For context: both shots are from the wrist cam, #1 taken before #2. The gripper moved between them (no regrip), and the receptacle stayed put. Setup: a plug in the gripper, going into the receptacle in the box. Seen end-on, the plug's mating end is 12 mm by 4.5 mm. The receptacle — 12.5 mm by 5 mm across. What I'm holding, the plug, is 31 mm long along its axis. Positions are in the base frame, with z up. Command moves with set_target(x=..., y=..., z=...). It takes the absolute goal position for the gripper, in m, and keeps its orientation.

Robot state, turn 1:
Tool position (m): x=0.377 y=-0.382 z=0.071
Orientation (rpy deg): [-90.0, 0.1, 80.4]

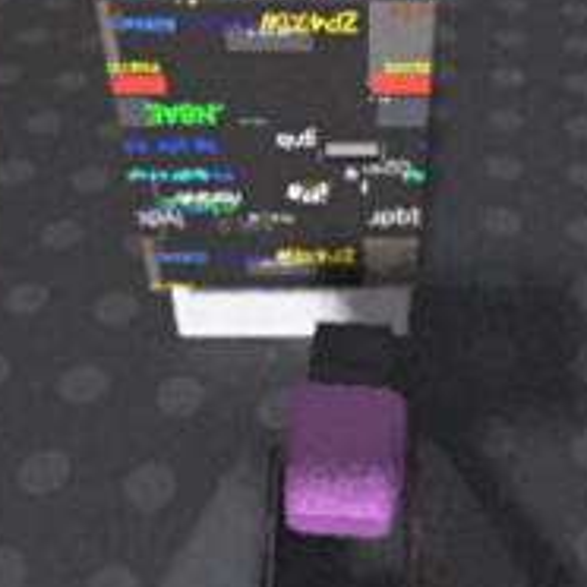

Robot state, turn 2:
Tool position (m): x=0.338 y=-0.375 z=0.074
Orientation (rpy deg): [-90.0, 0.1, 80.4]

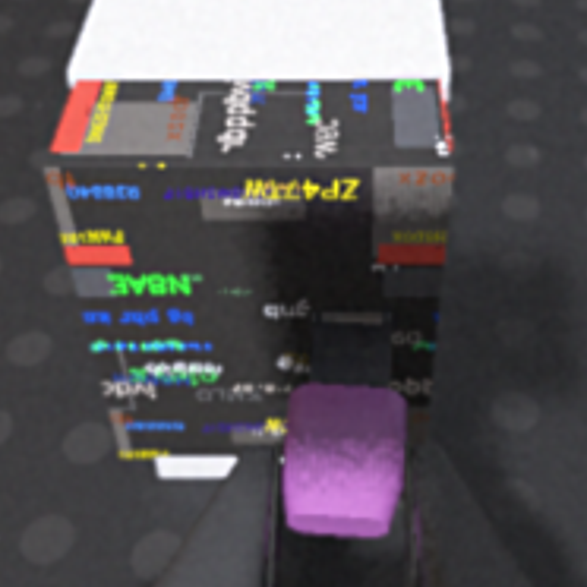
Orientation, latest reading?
[-90.0, 0.1, 80.4]
